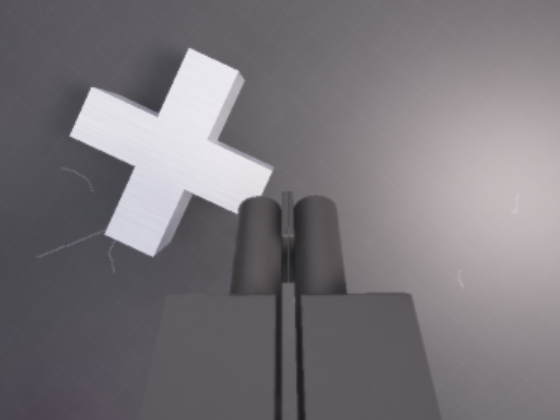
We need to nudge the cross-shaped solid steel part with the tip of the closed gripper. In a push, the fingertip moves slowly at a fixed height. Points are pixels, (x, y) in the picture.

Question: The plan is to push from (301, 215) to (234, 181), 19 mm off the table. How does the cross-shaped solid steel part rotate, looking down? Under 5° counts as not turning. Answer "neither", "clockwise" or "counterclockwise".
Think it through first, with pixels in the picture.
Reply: In the picture, it goes mostly left.
The center of mass is at (179, 152).
The push's line passes through the center of mass.
Pushing left, through the center of mass, slides it with almost no turn.
Answer: neither
